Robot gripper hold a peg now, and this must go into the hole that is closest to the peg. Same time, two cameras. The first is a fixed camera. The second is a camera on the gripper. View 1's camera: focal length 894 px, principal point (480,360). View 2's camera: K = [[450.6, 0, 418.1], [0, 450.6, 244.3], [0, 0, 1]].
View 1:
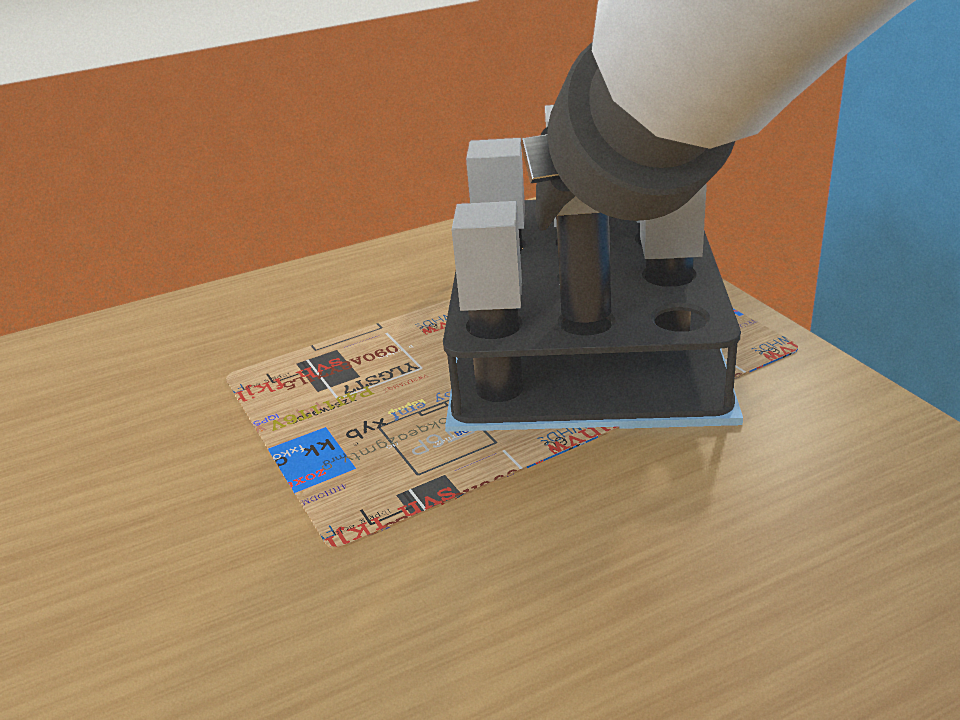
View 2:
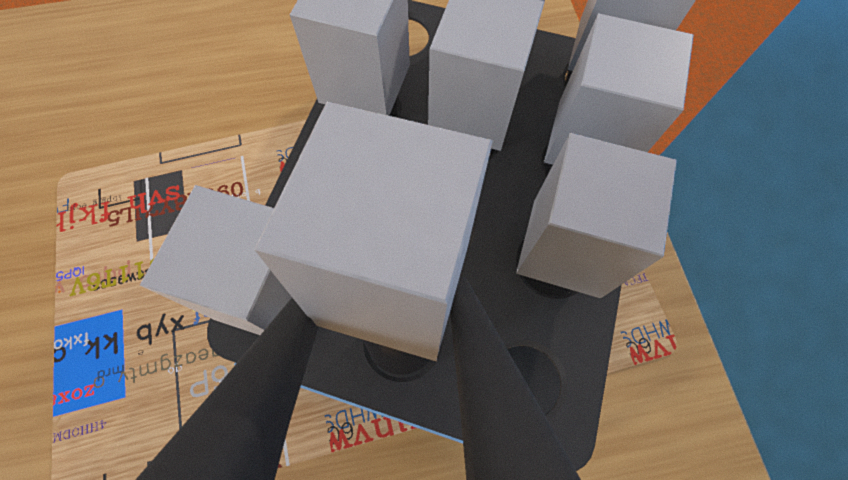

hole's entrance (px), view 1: (586,320)
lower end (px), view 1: (586,311)
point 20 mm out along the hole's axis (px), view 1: (585,290)
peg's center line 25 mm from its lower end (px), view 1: (584,272)
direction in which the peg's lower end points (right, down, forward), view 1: [0.09, 0.88, 0.47]
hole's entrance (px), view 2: (402,341)
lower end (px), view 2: (401,338)
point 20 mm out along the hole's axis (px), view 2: (400,333)
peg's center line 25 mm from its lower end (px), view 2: (399,323)
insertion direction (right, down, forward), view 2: [0.01, 0.35, 0.94]
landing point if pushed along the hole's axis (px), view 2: (402,341)
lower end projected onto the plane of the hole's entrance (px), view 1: (586,320)

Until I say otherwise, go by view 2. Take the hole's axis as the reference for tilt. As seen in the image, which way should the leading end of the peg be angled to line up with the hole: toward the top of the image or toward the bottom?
top

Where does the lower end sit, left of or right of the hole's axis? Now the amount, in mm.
0.0 mm

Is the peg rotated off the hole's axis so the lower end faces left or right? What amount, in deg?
0°
